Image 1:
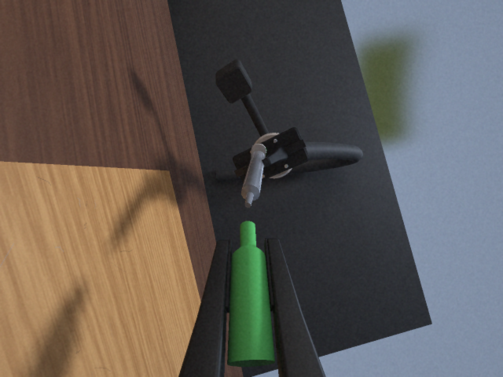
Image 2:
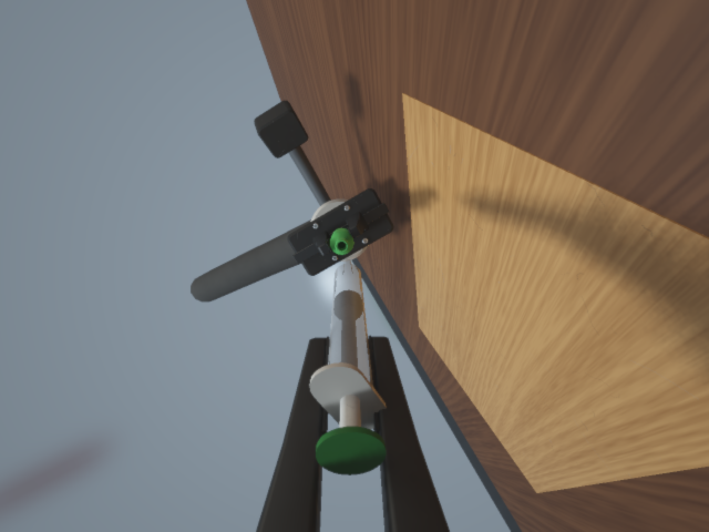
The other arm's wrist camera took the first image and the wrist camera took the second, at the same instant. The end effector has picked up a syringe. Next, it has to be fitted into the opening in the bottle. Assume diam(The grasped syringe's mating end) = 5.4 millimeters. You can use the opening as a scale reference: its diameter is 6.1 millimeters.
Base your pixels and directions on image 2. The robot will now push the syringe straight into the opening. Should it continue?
No. Tilt the syringe's back end 16 degrees toward the top of the picture, pivoting on its leading end. Move the syringe 0.003 m to the left and 0.007 m toward the top of the picture. Then push it straight in.
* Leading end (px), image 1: (247, 205)
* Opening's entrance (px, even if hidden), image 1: (247, 225)
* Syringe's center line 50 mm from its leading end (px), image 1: (254, 174)
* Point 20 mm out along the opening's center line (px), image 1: (247, 200)
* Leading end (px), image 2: (347, 262)
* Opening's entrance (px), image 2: (341, 246)
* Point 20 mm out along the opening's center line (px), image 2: (341, 250)
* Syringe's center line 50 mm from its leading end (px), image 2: (348, 312)
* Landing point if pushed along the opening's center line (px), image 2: (347, 256)
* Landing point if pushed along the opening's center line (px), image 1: (248, 232)

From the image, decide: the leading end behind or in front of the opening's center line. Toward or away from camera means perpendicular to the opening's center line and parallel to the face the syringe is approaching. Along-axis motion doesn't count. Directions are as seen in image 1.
Behind
